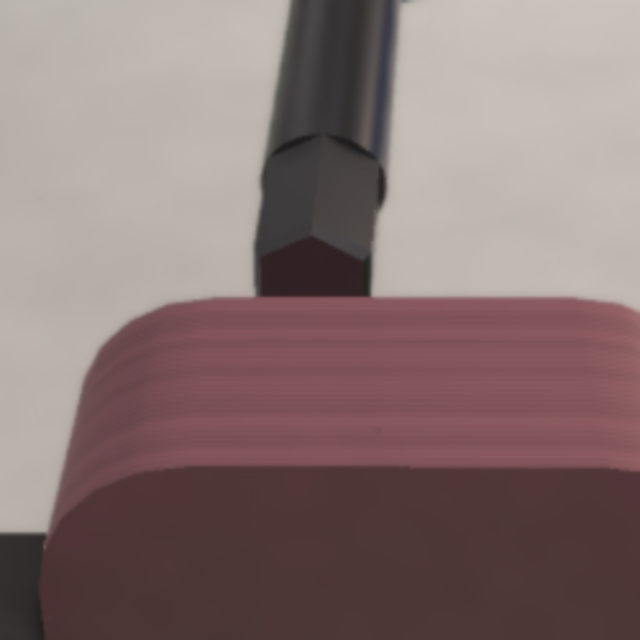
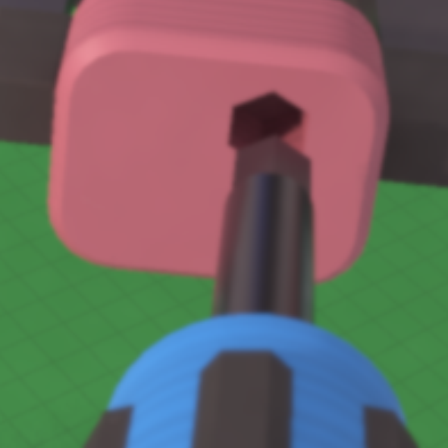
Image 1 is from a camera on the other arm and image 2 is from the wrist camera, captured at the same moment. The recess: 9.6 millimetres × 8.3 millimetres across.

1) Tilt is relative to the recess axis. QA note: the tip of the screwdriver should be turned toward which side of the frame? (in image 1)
Right

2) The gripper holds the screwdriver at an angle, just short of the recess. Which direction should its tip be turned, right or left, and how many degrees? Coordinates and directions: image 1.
Right, 2 degrees

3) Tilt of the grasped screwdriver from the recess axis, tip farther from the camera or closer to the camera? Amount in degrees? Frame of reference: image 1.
6° farther

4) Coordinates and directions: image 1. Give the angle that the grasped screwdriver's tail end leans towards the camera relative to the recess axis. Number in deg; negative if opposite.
6

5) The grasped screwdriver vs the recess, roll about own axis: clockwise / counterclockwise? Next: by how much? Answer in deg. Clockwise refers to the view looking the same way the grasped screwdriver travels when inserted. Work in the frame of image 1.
1° counterclockwise

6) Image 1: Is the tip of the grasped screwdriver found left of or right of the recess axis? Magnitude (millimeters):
0 mm

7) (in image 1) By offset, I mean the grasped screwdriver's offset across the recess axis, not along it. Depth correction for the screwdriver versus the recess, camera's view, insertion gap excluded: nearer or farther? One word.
farther

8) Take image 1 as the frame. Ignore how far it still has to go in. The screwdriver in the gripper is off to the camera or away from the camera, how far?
To the camera, 1 mm.
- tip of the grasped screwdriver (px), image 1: (311, 281)
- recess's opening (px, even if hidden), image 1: (306, 414)
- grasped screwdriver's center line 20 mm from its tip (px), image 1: (333, 102)
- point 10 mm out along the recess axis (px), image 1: (312, 315)
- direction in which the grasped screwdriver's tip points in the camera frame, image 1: [-0.06, 0.55, -0.83]
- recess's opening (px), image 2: (268, 129)
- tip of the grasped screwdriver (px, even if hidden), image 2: (271, 172)
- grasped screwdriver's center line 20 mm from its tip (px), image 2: (266, 261)
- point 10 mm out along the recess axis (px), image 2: (269, 176)
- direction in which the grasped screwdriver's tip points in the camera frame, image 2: [0.08, -0.35, 0.93]
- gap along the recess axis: 12 mm
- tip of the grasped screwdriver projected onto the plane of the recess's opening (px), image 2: (270, 118)
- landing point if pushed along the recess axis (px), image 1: (304, 395)

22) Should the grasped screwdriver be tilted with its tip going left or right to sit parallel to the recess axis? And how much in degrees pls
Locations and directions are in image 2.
2° left

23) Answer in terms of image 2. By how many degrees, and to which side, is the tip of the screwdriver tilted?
2° to the right
